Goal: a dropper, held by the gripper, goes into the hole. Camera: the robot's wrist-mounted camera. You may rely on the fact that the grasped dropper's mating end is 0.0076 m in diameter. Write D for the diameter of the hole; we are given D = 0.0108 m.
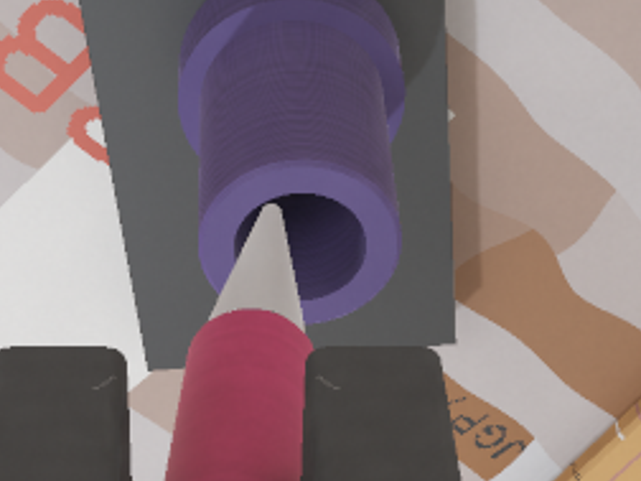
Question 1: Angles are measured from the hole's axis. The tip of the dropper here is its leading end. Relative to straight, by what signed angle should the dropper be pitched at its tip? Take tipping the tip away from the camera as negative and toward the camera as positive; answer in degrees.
+9°
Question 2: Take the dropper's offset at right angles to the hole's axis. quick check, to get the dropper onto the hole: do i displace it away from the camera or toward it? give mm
away from the camera, 6.7 mm
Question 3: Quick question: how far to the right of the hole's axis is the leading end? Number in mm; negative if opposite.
-2.1
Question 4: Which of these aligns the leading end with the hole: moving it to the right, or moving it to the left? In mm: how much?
2.1 mm right
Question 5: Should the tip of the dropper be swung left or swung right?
It should be swung left.
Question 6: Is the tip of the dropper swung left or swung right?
It's swung right.
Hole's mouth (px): (299, 248)
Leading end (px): (271, 212)
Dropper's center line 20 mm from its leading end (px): (254, 347)
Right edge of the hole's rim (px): (366, 244)
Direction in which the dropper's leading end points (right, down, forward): [0.08, -0.55, 0.83]
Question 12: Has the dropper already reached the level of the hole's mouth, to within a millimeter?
No
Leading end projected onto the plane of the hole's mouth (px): (270, 180)
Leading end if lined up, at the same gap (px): (301, 280)
